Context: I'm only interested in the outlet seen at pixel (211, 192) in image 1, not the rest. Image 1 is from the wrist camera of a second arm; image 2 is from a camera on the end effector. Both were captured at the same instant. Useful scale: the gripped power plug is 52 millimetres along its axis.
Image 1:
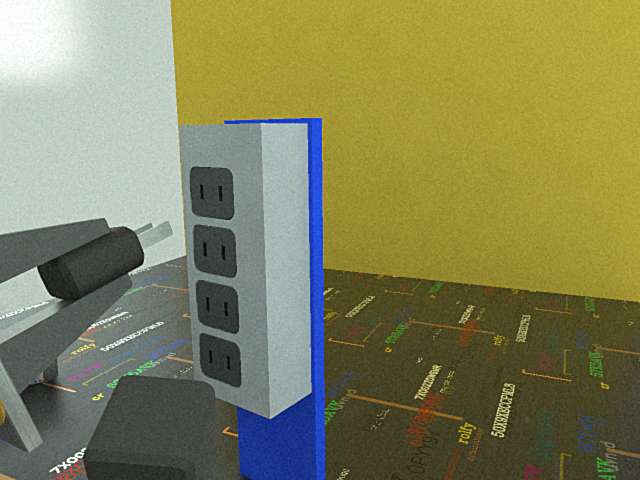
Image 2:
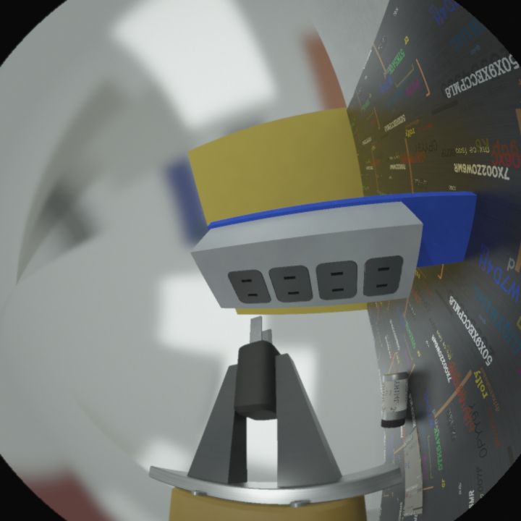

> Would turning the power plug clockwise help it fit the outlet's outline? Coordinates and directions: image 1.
Yes.
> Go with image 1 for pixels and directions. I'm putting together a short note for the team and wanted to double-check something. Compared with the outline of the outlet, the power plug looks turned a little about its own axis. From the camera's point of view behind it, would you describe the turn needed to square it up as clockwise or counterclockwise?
Clockwise
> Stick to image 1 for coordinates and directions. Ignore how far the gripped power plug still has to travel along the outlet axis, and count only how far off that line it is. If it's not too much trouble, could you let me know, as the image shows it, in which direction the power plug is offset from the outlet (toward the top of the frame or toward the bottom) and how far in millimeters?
Toward the bottom of the frame, 12 mm
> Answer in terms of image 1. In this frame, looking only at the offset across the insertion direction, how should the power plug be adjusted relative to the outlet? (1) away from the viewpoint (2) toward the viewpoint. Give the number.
2
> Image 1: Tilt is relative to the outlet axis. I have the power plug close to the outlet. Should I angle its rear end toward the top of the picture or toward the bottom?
Top
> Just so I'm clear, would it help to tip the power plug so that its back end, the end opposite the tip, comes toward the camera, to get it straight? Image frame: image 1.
Yes
